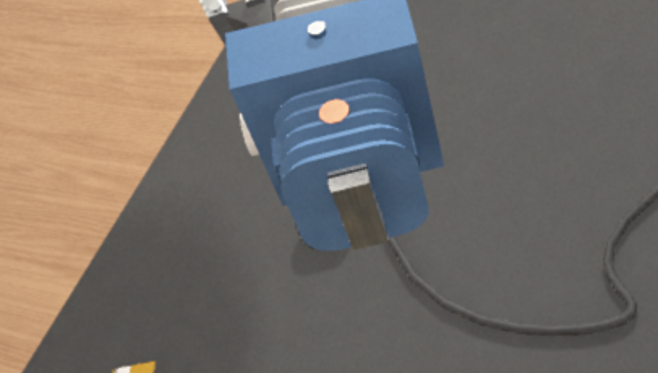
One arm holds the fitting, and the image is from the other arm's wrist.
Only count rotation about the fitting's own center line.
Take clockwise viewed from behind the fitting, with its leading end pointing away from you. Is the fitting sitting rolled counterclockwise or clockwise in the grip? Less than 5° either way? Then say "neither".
counterclockwise
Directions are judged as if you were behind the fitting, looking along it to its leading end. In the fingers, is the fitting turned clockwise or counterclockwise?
counterclockwise
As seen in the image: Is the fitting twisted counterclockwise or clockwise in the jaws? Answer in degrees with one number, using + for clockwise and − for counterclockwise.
+7
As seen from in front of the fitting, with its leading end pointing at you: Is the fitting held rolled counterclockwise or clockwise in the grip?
clockwise
